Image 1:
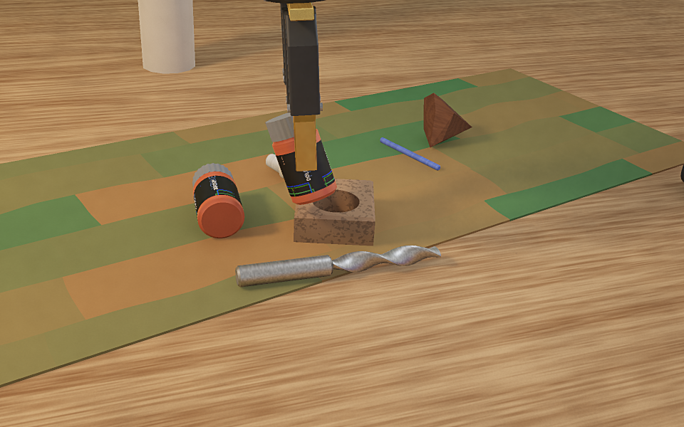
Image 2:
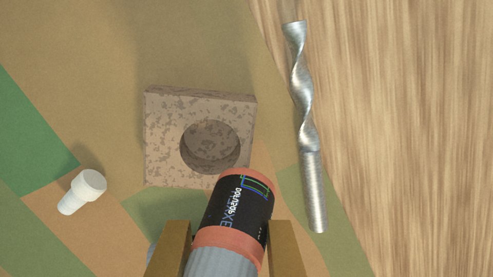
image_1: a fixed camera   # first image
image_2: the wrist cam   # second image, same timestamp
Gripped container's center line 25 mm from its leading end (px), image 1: (302,158)
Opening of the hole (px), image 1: (335,200)
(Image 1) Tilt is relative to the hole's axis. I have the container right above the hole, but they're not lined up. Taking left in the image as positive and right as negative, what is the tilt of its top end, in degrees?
21°
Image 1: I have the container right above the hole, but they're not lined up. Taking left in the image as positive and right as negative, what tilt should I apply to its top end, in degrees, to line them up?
-21°
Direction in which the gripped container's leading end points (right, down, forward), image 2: [0.23, -0.65, 0.72]
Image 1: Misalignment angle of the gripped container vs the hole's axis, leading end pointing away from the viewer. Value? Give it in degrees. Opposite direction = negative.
-15
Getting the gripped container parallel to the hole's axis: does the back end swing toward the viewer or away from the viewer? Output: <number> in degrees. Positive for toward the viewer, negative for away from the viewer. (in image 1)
15
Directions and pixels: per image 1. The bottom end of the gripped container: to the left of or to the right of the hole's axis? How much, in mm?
Left, 12.7 mm
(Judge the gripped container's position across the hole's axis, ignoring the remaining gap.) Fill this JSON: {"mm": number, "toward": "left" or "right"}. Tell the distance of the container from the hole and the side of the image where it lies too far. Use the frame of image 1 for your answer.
{"mm": 12.7, "toward": "left"}
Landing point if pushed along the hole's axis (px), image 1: (315,214)
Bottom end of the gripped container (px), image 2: (247,185)
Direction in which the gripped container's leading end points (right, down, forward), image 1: [0.32, 0.92, 0.23]
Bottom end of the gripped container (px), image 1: (315,196)
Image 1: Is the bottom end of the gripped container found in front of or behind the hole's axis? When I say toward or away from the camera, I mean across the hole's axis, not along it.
In front
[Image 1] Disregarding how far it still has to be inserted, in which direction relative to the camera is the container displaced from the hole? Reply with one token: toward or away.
toward
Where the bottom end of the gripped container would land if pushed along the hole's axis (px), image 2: (245,173)
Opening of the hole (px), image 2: (210,148)
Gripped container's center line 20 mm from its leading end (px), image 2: (236,220)
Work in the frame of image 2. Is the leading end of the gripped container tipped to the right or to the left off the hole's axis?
Right
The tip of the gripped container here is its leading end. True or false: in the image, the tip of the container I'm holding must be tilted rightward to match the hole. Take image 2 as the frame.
False
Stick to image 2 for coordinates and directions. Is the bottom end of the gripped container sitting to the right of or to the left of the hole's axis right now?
Right
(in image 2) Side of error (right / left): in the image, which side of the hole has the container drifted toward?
Right
